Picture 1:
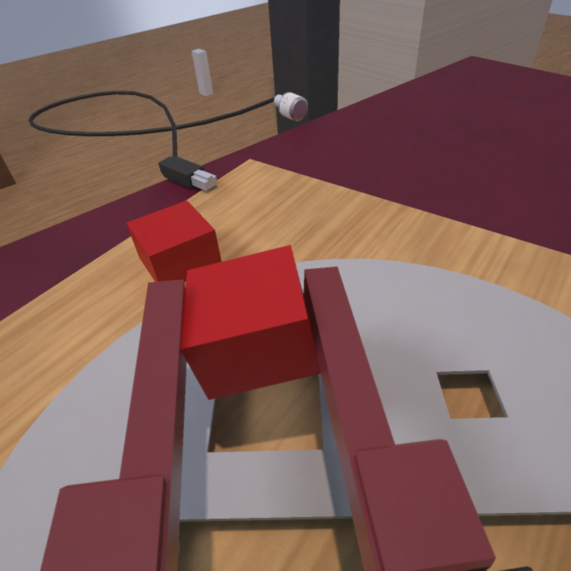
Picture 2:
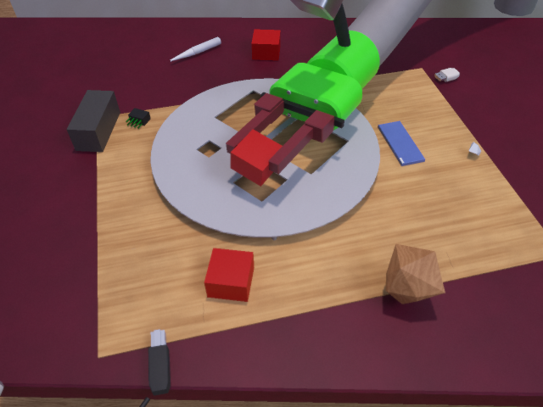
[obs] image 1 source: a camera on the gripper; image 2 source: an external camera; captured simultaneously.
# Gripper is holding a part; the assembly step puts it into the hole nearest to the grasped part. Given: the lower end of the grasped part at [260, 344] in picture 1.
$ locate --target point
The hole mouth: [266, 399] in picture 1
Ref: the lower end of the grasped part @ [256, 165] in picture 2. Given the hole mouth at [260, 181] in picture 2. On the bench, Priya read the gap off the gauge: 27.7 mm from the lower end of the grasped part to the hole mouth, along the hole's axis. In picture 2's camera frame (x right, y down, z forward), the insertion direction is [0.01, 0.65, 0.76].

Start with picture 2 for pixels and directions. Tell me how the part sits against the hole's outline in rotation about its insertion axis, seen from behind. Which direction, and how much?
Counterclockwise, 7.3 degrees
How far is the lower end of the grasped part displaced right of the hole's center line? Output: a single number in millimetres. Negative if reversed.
-4
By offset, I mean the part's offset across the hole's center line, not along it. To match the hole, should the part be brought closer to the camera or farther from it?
Farther
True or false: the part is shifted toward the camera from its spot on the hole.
True
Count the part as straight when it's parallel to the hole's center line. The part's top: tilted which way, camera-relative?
Toward the camera.
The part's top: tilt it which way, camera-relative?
Away from the camera.
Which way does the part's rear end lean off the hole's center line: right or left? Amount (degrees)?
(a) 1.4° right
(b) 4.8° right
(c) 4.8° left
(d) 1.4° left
b
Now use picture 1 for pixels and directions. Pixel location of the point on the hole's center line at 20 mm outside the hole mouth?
[261, 369]
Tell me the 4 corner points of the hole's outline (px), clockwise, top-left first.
[219, 358], [317, 355], [323, 449], [206, 452]
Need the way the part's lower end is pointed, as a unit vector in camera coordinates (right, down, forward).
[0.21, 0.74, 0.64]
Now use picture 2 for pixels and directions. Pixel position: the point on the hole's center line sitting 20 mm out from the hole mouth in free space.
[259, 167]
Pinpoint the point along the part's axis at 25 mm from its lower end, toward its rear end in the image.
[257, 149]
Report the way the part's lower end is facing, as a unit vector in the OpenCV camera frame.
[-0.08, 0.55, 0.83]
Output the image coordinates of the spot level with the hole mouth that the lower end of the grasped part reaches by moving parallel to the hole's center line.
[257, 183]
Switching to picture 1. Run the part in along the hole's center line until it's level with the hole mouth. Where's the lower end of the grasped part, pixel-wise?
[267, 388]
